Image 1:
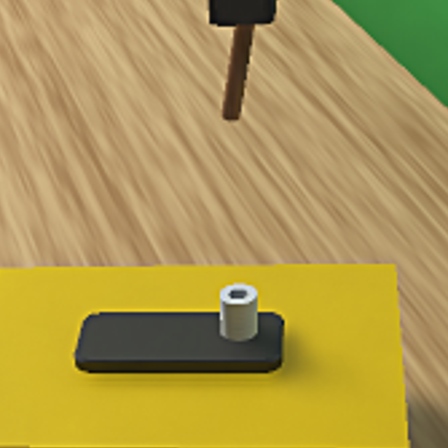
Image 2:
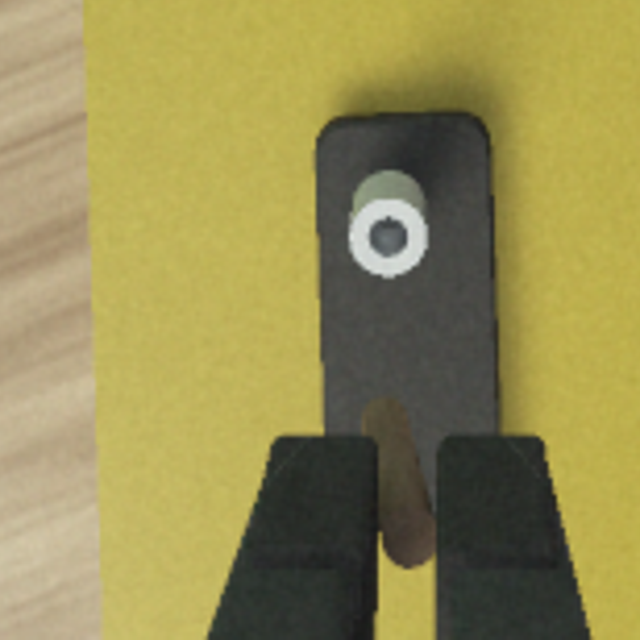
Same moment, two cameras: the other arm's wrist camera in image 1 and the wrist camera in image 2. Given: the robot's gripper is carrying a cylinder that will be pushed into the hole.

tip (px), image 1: (230, 116)
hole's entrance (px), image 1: (238, 294)
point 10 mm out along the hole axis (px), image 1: (237, 261)
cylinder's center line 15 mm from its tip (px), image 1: (239, 58)
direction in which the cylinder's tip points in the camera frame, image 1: [-0.08, 0.68, 0.73]
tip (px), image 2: (384, 420)
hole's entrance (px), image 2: (388, 237)
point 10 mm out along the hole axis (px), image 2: (387, 265)
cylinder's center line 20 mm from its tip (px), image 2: (398, 484)
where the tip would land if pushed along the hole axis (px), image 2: (389, 241)
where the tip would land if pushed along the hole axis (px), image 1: (236, 294)

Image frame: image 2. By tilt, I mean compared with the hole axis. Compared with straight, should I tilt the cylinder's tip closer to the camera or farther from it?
Closer to the camera.

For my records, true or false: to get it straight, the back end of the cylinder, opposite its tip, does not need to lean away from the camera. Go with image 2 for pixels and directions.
False

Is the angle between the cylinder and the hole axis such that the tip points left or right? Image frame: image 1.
left

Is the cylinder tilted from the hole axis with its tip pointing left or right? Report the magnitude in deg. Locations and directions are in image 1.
9.7° left
